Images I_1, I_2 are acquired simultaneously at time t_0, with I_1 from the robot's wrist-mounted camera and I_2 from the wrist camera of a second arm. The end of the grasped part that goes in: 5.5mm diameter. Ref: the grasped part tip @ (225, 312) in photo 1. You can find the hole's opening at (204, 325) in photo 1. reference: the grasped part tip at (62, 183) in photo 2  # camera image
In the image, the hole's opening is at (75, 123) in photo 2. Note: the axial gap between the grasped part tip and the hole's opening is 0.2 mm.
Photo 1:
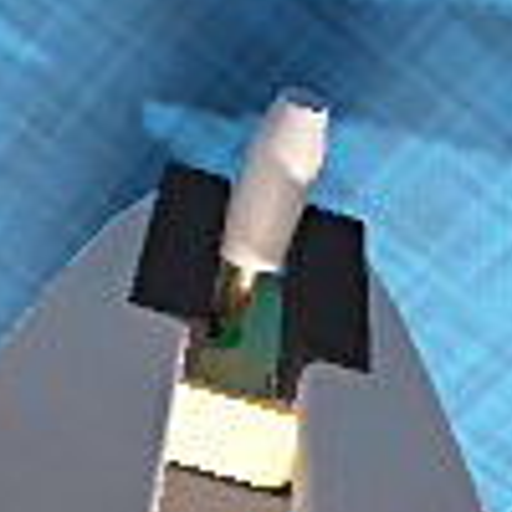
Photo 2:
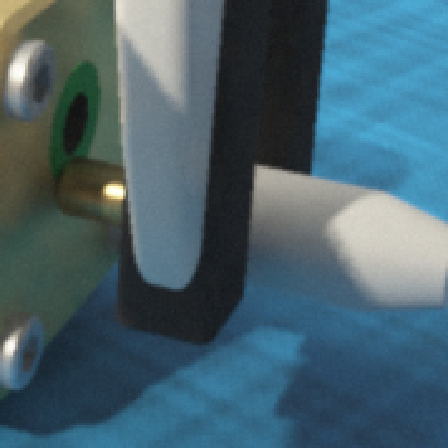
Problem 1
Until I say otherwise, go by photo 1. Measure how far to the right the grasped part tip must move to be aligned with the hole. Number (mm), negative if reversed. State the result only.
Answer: -2.3
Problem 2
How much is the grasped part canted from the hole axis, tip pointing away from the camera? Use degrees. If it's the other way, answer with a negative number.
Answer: 0.4
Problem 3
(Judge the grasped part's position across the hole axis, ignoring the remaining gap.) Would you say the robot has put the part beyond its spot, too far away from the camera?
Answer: Yes
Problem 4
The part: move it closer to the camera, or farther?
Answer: Closer
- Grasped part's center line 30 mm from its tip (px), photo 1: (290, 137)
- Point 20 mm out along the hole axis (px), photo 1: (246, 208)
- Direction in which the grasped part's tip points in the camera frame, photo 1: [-0.33, 0.87, 0.37]
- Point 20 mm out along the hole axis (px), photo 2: (284, 168)
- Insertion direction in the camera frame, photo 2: [-0.94, -0.18, 0.29]
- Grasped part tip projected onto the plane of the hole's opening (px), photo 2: (61, 182)
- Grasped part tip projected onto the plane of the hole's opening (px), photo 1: (225, 313)
